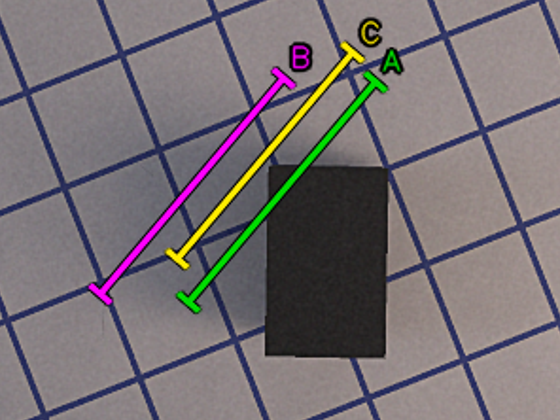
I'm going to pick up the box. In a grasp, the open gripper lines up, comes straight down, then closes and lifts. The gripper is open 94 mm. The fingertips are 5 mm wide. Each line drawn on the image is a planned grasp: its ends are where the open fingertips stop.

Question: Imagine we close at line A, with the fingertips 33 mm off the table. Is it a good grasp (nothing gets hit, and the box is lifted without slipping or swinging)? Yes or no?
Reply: No
